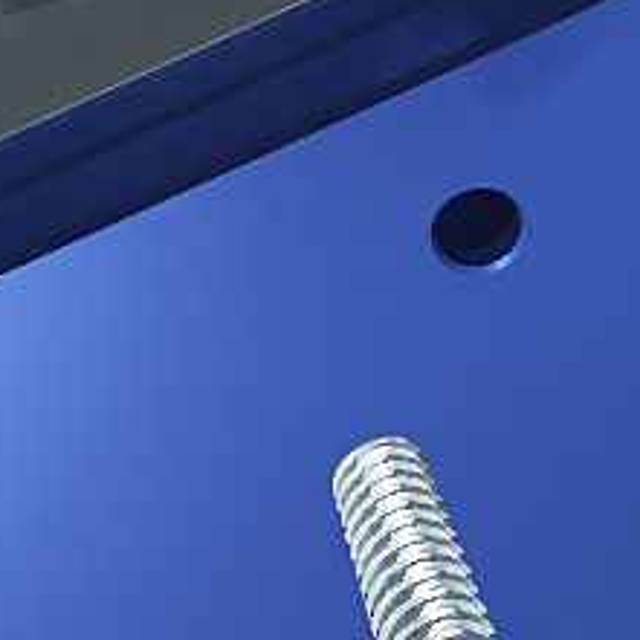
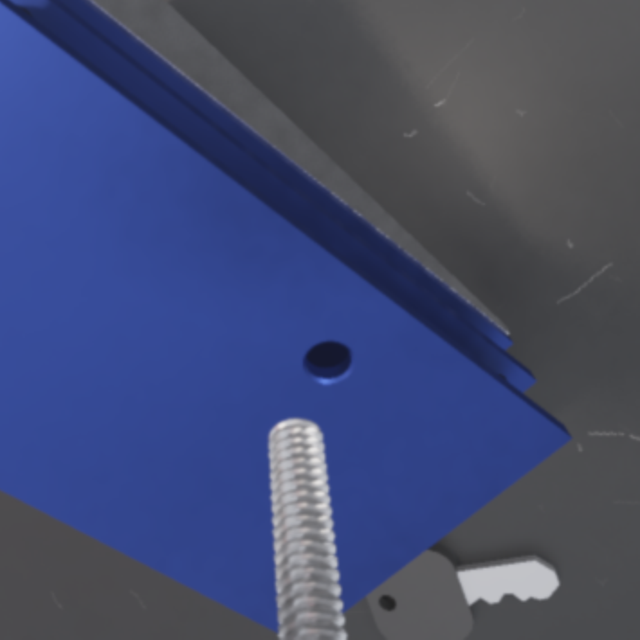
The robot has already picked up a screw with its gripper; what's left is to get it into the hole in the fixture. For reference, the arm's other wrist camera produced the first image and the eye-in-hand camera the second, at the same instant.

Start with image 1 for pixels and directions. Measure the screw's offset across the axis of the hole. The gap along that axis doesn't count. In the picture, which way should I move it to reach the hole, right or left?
right
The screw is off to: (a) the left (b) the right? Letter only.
a
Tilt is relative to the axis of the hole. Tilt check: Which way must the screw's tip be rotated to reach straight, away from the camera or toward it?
The tip must be rotated 6° away from the camera.
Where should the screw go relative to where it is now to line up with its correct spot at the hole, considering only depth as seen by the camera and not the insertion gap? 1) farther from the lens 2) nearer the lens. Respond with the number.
2
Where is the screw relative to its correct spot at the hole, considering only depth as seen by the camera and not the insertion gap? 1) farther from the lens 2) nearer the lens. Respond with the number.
1
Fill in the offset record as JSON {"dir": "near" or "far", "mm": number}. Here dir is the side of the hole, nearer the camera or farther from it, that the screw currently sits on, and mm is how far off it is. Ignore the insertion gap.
{"dir": "far", "mm": 1.0}
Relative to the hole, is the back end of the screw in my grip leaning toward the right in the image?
Yes
